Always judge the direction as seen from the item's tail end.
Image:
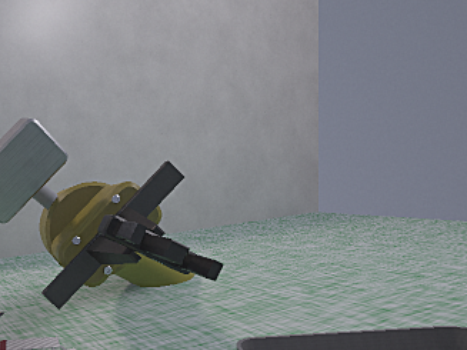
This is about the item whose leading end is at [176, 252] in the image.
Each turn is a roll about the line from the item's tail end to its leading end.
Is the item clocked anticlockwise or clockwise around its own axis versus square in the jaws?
clockwise
